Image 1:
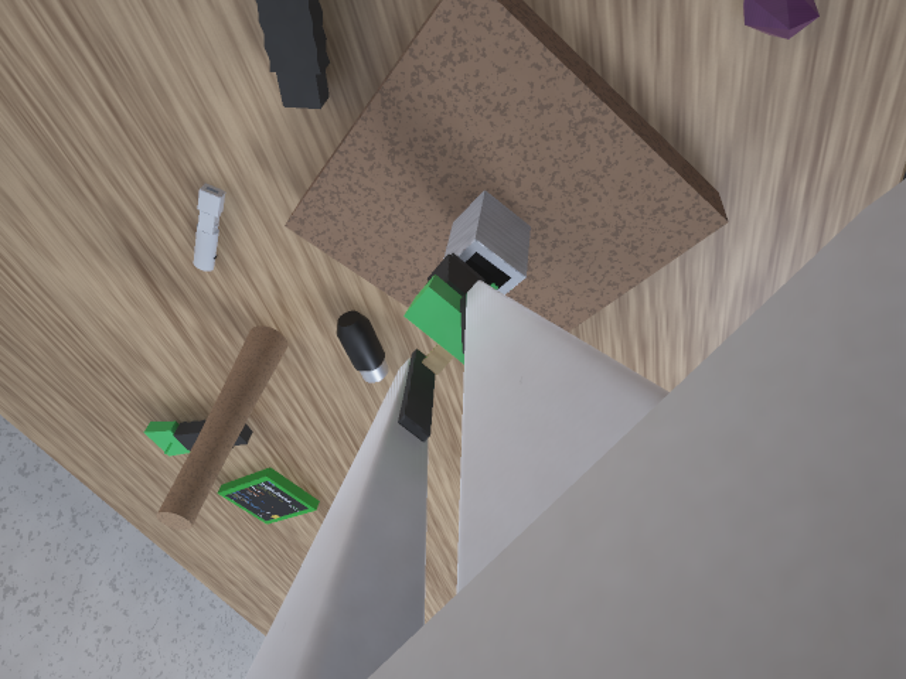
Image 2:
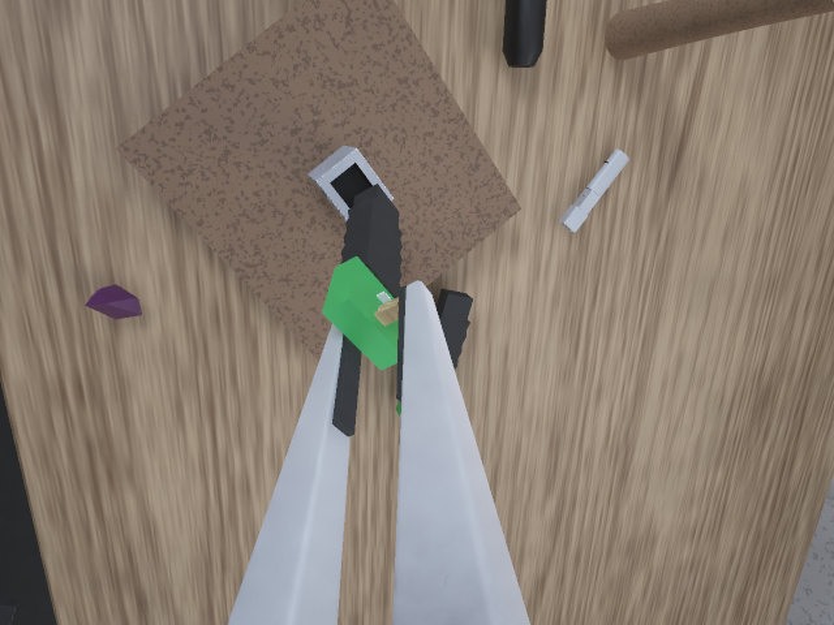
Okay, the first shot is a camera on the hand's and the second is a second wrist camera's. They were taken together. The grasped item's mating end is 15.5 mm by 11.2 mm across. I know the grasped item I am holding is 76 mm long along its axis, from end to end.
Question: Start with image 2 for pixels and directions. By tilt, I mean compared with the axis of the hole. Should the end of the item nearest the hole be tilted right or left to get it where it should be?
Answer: left
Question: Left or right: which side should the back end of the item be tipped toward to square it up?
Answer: Right
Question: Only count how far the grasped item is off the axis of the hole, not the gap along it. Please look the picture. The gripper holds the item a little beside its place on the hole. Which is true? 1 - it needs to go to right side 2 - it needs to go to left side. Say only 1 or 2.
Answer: 2
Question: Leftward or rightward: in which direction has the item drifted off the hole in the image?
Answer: Rightward
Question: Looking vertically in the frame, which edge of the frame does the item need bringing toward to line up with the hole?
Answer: The top edge
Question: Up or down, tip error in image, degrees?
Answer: Up 23.7°
